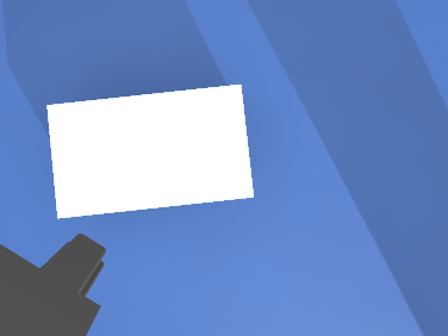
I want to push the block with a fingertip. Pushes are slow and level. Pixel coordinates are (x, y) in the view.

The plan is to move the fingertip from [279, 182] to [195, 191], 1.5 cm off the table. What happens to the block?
It slides, and turns clockwise by about 20° (seen from above).
